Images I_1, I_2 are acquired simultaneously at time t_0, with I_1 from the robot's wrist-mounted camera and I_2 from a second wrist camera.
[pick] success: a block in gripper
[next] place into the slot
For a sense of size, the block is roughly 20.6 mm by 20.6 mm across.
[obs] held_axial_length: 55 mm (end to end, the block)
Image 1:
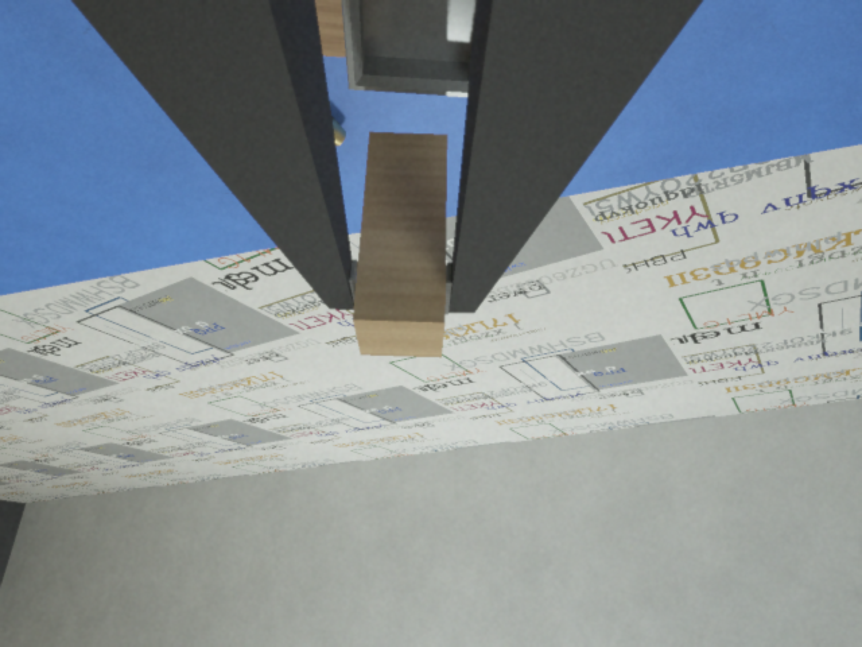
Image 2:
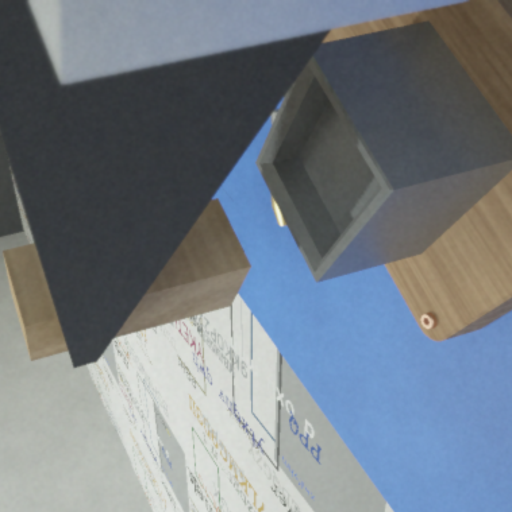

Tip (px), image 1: x=408, y=159
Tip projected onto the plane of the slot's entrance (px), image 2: x=266, y=242
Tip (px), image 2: x=224, y=253
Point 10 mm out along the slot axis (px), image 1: x=416, y=67
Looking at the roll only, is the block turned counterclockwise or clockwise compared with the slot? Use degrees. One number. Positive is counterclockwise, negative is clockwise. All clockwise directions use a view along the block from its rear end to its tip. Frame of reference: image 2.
2
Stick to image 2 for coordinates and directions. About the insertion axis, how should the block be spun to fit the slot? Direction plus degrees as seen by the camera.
CW 2°
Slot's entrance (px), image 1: x=417, y=37
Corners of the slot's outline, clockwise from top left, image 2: x=306, y=75, x=371, y=186, x=314, y=261, x=264, y=164
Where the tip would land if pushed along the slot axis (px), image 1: x=410, y=127
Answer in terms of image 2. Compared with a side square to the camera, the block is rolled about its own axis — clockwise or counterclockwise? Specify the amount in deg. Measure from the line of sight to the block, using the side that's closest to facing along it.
27° counterclockwise
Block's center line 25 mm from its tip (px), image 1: x=405, y=234
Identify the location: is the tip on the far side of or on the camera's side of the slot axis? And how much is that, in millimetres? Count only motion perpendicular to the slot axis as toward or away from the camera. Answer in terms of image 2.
26.7 mm to the far side
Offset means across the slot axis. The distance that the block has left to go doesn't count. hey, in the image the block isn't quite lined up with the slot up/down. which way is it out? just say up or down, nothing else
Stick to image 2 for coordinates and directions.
down
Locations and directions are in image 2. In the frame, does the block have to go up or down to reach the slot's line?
It has to go up in the frame.
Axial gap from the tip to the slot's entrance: 11.8 mm
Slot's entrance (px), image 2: x=310, y=174
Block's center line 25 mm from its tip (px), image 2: x=133, y=277
